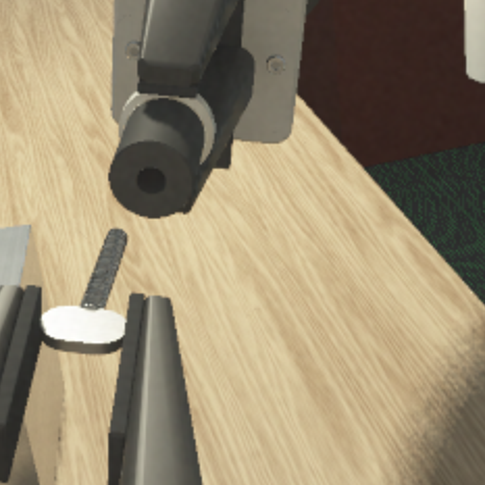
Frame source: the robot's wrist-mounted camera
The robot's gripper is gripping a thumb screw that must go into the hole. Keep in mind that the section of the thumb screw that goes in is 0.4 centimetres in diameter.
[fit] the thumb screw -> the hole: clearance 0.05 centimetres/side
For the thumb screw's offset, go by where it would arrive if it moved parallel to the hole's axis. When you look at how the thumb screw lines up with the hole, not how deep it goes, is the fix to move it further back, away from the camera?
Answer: No
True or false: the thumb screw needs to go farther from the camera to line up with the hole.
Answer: False
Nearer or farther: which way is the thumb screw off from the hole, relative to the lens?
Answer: Farther
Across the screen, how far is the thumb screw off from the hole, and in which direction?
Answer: 3 mm to the left
